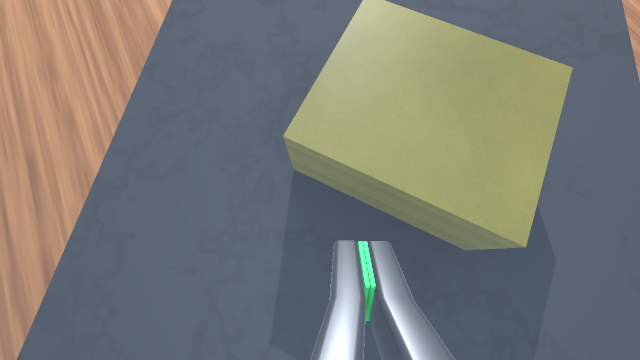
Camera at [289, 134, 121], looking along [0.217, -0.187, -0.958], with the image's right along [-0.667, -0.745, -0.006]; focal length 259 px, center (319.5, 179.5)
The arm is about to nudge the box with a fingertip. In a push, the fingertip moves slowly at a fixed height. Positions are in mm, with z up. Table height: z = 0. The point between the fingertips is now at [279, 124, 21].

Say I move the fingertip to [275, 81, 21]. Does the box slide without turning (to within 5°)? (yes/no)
no

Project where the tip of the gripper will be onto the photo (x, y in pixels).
[445, 190]

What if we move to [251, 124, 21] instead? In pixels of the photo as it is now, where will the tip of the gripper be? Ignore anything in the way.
[417, 321]
